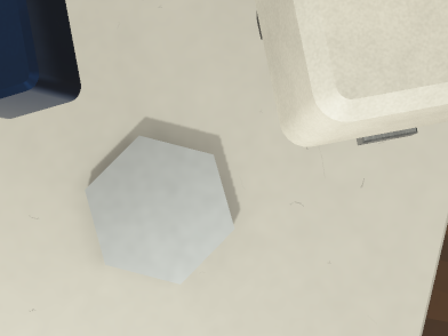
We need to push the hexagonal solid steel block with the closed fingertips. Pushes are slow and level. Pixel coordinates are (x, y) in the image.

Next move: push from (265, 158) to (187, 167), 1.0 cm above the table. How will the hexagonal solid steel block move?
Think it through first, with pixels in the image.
In the image, it goes mostly left.
The center of mass is at (159, 210).
The push's line passes above the center of mass.
Pushing left, above the center of mass, turns it counterclockwise.
Answer: It slides, and turns counterclockwise by about 15° (seen from above).
